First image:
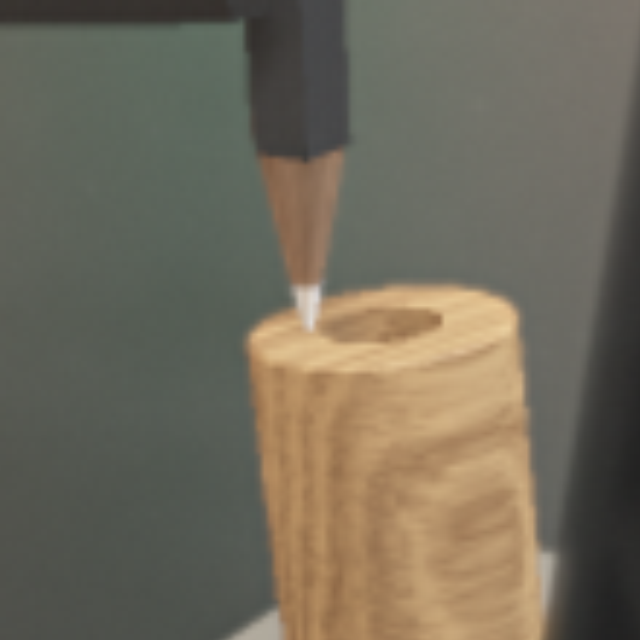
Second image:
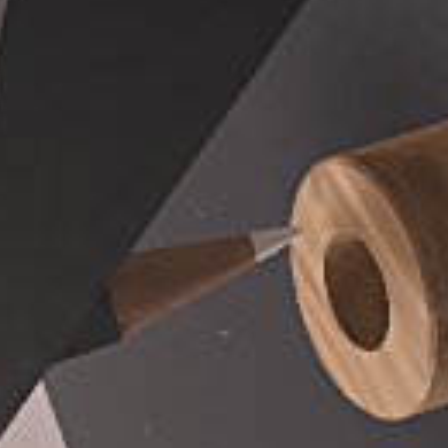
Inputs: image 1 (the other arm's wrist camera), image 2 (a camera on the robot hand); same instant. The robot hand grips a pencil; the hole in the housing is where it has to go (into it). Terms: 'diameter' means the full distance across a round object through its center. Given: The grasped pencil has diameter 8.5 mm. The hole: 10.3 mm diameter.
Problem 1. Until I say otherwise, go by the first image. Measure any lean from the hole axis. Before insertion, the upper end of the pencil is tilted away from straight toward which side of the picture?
Right
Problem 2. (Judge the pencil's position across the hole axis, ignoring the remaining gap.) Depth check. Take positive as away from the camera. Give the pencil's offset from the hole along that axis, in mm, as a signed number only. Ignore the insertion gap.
-4
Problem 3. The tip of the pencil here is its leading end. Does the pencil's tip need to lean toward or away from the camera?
It needs to lean toward the camera.
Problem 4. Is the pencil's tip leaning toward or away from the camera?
It's leaning away from the camera.
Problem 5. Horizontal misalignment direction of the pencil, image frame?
left
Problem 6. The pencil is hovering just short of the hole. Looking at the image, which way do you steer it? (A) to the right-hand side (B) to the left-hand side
A
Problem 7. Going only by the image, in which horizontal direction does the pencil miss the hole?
Leftward
